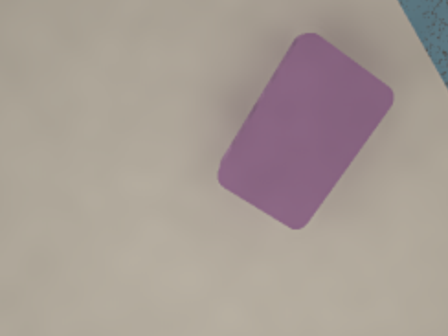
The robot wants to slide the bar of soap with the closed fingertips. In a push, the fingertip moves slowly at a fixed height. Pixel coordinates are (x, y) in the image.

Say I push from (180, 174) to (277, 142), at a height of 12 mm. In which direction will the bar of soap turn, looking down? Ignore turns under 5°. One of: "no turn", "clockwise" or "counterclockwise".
counterclockwise
